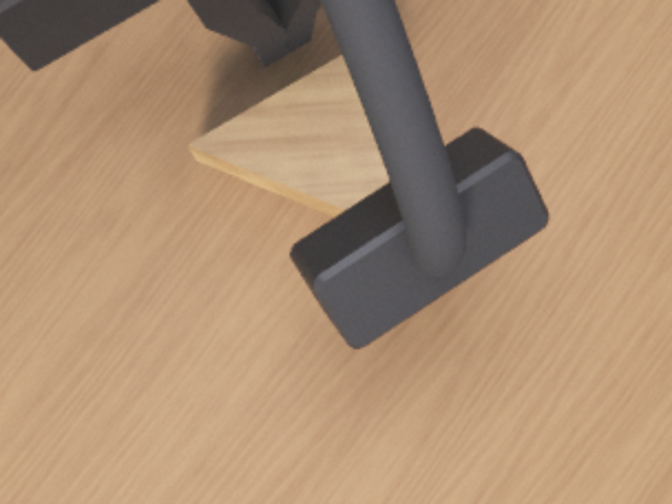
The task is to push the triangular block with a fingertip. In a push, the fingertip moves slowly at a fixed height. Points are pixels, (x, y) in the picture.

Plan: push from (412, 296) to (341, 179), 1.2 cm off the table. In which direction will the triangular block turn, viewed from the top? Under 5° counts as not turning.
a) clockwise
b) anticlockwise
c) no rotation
b
